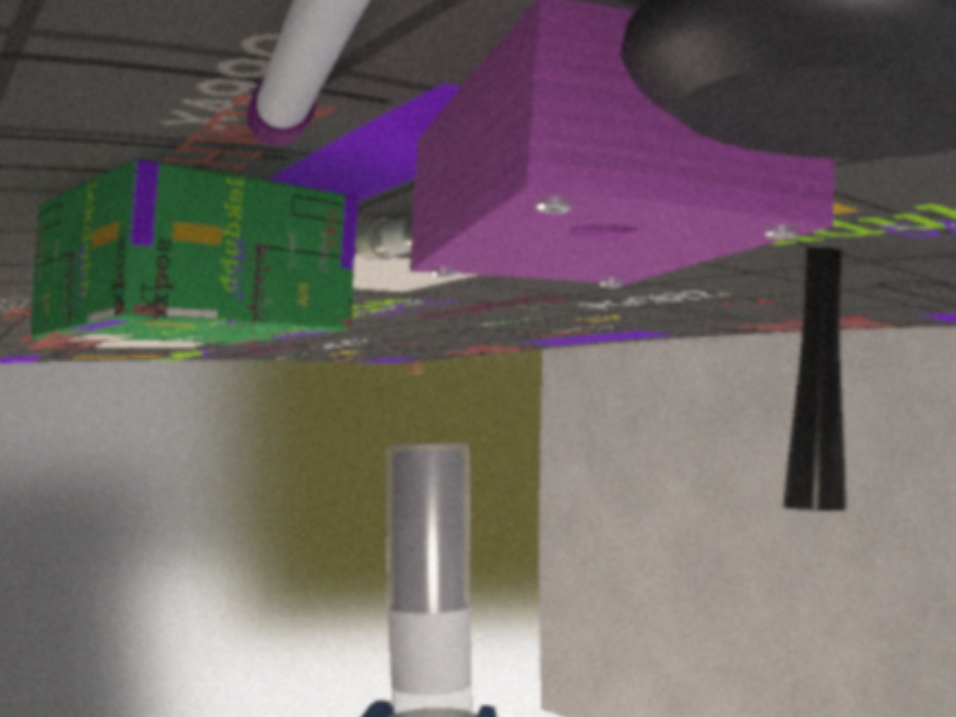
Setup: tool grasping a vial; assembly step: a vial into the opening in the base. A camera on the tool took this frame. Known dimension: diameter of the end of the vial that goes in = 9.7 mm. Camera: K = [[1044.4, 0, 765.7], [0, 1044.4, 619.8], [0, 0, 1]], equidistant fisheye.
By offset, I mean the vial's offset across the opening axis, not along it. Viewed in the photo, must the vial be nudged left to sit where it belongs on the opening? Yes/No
No
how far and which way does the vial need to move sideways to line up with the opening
23 mm right
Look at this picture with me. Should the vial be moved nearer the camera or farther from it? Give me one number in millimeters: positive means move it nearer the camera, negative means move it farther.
-41 mm
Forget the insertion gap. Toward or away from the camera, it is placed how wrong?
Too much toward the camera
